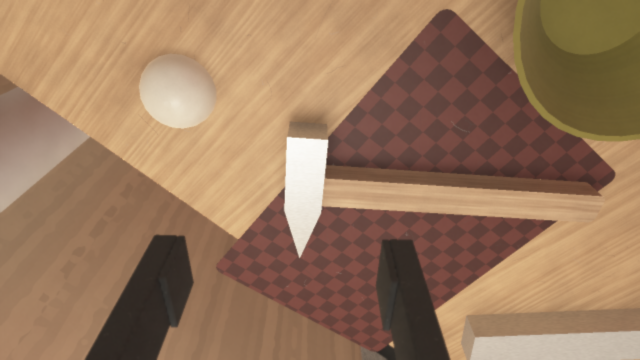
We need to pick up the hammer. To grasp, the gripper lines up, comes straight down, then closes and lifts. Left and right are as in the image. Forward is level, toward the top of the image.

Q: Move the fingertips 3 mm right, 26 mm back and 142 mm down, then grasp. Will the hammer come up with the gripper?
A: Yes
